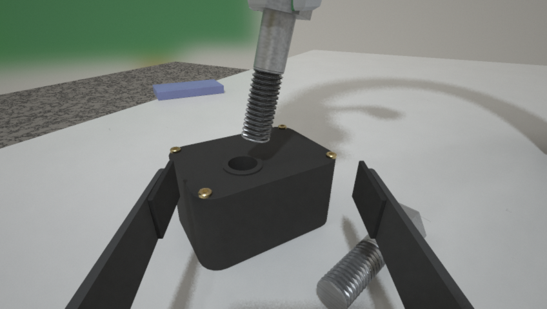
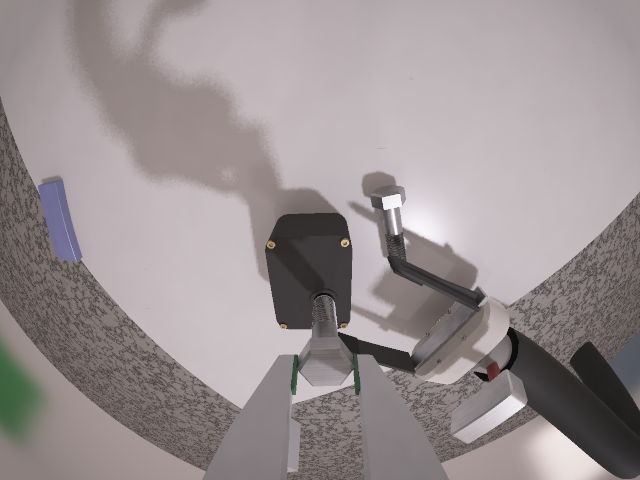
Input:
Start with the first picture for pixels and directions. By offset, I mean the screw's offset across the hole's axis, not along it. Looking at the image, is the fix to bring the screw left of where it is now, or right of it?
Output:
The fix is to bring it left.

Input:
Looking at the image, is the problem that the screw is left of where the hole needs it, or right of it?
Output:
It's right of it.

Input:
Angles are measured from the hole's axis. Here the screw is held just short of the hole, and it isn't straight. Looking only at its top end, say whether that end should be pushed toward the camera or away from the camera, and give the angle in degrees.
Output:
Toward the camera, 4°

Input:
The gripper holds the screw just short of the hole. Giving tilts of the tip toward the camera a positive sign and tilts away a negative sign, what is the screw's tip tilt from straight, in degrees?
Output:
+4°

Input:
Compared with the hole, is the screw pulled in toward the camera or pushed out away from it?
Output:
Pushed out

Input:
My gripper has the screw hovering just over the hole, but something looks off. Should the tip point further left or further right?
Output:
Further right.

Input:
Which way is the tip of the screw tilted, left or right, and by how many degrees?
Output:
Left, 11 degrees
